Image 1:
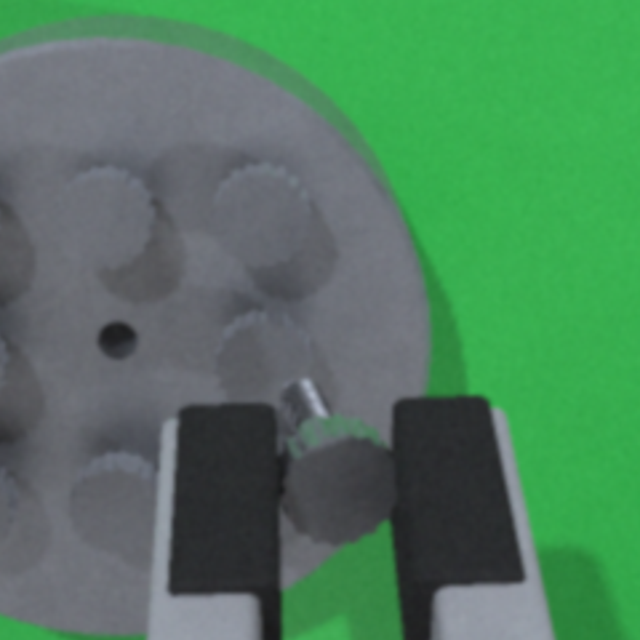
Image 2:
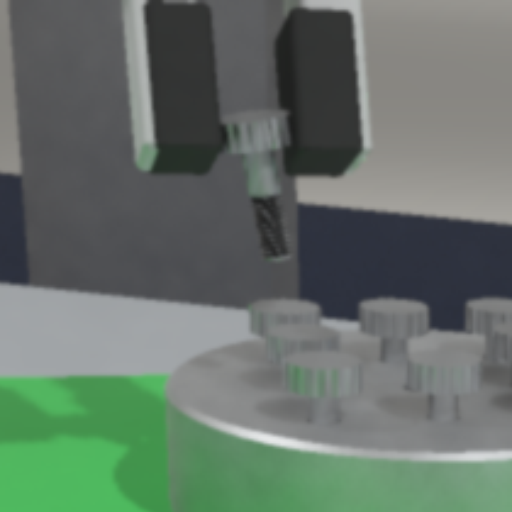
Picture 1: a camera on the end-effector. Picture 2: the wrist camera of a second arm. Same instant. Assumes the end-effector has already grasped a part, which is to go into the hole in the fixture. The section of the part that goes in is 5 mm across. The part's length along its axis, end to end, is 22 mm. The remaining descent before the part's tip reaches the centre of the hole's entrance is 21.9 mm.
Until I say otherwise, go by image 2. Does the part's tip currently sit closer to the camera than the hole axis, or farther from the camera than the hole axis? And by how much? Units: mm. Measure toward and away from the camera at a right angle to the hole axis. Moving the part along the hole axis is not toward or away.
6.0 mm closer
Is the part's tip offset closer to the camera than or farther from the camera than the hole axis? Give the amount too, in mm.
6.0 mm closer
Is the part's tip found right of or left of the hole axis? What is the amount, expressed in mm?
22.4 mm left
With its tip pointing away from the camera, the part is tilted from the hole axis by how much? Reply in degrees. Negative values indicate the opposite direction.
2
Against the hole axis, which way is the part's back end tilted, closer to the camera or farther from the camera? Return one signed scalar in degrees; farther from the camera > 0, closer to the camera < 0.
-2
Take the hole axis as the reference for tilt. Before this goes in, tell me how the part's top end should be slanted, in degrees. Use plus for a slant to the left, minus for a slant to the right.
-9°
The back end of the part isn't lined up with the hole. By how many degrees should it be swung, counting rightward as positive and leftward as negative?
+9°
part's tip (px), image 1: [299, 397]
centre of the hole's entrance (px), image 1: [117, 340]
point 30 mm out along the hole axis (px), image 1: [86, 450]
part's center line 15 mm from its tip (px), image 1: [327, 459]
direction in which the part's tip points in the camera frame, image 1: [-0.18, -0.21, 0.96]
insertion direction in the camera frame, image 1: [-0.02, -0.22, 0.98]
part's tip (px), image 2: [277, 257]
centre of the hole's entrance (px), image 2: [417, 387]
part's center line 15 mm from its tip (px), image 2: [259, 160]
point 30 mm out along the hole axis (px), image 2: [419, 205]
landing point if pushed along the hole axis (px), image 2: [280, 392]
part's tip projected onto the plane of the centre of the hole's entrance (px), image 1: [295, 324]
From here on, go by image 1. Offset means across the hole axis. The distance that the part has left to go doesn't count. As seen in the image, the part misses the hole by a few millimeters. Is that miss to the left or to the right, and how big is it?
To the right, 22.6 mm
